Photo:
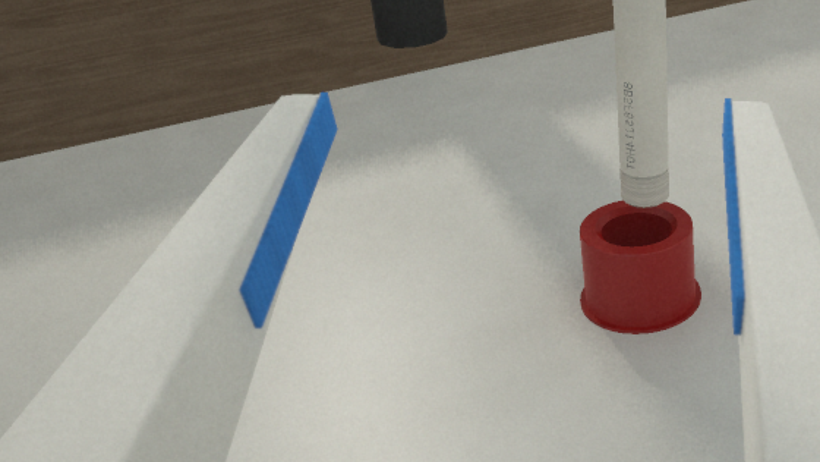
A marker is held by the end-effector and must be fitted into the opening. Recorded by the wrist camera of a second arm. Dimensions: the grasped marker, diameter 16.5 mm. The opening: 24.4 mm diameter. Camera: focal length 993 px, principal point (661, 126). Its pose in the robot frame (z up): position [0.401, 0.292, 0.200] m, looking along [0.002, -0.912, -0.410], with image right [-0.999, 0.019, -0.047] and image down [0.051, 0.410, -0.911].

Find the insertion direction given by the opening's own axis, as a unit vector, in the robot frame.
[0.00, 0.00, -1.00]
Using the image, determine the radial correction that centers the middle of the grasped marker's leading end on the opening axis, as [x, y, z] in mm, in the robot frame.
[3.6, 4.0, 0.0]
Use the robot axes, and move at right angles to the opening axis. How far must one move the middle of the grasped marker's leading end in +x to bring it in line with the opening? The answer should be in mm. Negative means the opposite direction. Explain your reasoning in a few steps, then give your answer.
Move right ≈ -3.7 mm, along [-1.00, -0.03, 0.00]
Move away from the camera ≈ -3.9 mm, along [0.03, -1.00, 0.00]
x: -3.7 × -1.0 + -3.9 × 0.03 = 3.6 mm
Final answer: +3.6
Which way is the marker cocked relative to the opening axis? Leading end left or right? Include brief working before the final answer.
Leading end at (645, 197)
50 mm back along its center line: (641, 61)
If it were straight, that would be at (636, 60)
The difference has a component of 4.1 px right
At about 3.1 px/mm, that's 4.1 / 3.1 = 1.3 mm
Its tail end leans asin(1.3 / 50) = 1° that way, so its leading end points left
Final answer: Left
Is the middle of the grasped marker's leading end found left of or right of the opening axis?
Right
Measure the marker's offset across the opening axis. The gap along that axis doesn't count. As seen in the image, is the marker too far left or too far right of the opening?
Too far right
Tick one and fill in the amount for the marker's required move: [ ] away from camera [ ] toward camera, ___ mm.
Toward camera, 3.9 mm
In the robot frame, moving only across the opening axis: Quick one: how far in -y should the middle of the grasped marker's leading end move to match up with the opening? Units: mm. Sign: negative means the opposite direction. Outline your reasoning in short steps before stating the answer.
Move right ≈ -3.7 mm, along [-1.00, -0.03, 0.00]
Move away from the camera ≈ -3.9 mm, along [0.03, -1.00, 0.00]
y: -3.7 × -0.03 + -3.9 × -1.0 = 4.0 mm
Final answer: -4.0
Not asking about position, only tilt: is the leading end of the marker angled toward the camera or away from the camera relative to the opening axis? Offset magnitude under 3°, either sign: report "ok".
ok
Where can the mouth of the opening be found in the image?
(636, 225)
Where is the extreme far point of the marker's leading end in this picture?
(644, 186)
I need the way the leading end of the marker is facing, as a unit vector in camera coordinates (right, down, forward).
[0.02, 0.90, 0.44]
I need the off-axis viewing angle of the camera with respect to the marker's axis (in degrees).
60°
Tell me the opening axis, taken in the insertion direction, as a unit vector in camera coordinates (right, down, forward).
[0.05, 0.91, 0.41]
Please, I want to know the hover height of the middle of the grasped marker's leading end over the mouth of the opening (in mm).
8.6 mm
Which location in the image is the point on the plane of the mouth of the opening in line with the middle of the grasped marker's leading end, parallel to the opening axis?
(646, 218)
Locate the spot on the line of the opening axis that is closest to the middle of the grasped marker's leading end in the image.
(634, 203)
